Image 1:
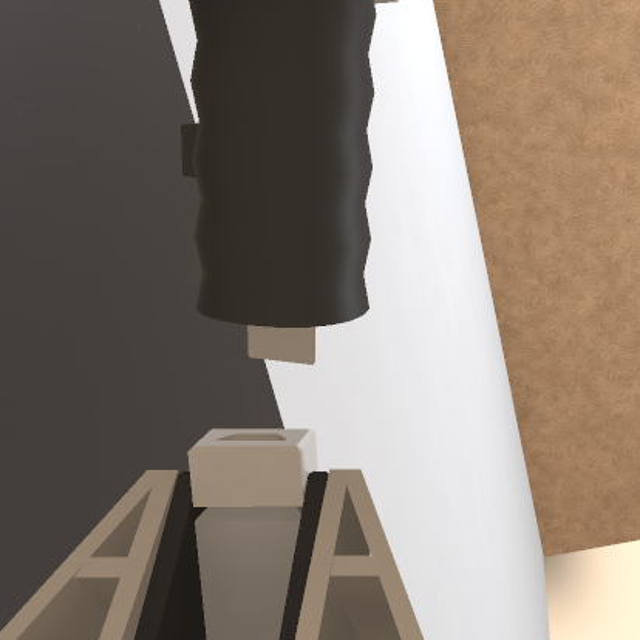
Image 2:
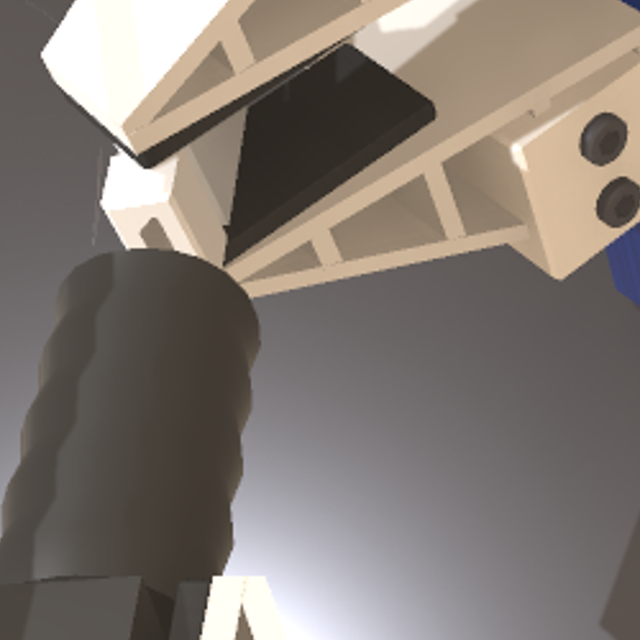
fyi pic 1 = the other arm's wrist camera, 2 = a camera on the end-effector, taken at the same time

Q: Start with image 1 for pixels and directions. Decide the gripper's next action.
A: Swing the grasped piece's back end 4° left and 3° away from the camera, pivoting on its tip. Roll it 8° counterclockwise, as seen from its back end. Move the grasped piece 3.3 mm left and 4.8 mm away from the camera. Then push it straight in.
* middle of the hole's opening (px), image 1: [253, 437]
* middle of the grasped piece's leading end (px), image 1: [284, 358]
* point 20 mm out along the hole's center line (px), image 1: [235, 225]
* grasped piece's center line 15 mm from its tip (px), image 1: [284, 189]
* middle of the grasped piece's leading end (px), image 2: [168, 280]
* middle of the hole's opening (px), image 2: [161, 248]
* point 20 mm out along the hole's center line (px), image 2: [123, 448]
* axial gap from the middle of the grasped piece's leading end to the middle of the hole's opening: 8.5 mm
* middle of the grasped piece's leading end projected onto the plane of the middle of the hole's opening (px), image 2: [183, 200]
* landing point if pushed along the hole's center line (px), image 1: [291, 449]

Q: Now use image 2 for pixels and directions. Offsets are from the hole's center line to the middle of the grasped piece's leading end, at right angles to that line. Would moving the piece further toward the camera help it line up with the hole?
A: No

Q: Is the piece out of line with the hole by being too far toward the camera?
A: Yes
